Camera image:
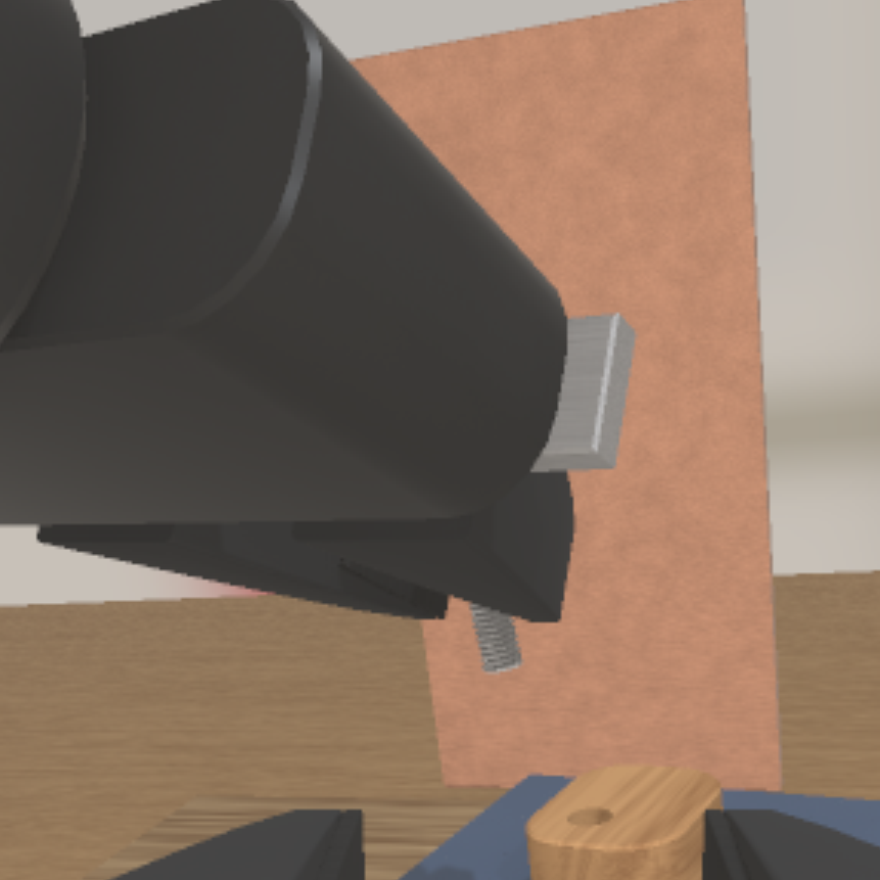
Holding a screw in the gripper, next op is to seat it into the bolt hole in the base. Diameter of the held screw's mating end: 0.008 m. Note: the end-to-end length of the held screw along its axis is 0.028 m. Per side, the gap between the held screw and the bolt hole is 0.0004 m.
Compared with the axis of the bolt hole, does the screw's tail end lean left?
Yes

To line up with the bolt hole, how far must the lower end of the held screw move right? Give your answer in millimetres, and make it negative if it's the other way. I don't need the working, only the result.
13.3

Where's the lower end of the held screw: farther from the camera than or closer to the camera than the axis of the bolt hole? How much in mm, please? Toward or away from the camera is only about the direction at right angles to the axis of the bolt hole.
5.9 mm farther

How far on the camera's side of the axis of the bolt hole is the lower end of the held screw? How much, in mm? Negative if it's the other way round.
-5.9
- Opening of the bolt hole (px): [590, 816]
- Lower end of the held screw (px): [503, 667]
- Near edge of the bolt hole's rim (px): [591, 825]
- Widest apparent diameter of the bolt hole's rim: 46 px
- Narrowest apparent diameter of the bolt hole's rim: 17 px
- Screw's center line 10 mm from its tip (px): [491, 616]
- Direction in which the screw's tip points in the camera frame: [0.22, 0.94, 0.26]

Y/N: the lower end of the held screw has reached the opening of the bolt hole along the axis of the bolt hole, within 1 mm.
No
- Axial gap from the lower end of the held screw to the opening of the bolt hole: 29.8 mm
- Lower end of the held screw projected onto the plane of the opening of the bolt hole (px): [520, 812]
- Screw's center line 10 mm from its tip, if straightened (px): [497, 615]
